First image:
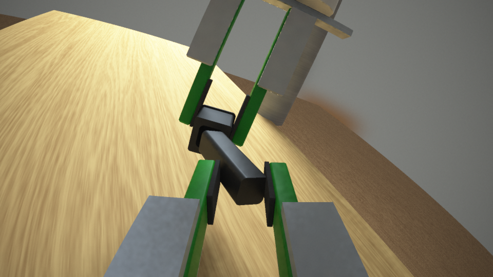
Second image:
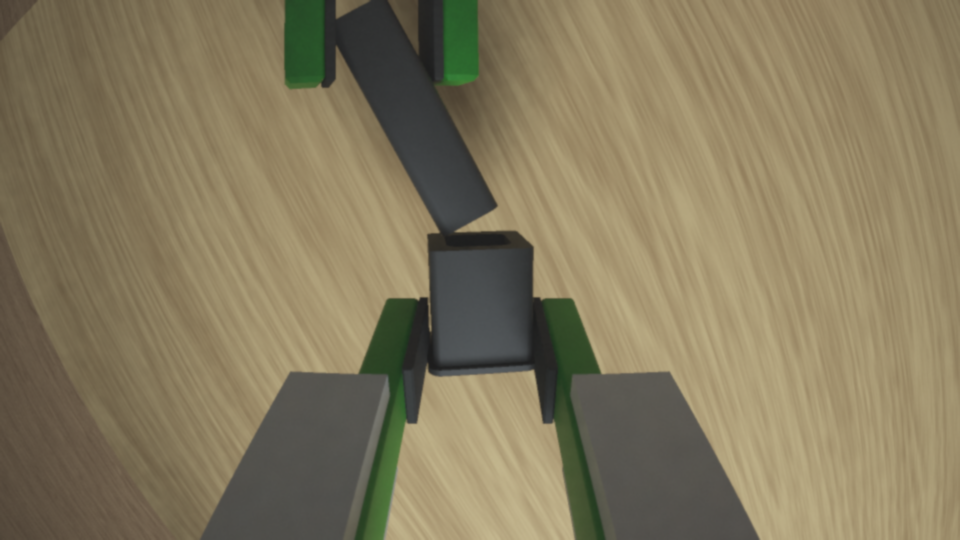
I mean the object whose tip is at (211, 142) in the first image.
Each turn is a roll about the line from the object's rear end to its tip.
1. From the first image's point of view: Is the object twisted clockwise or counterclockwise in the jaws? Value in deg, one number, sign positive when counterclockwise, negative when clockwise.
-14
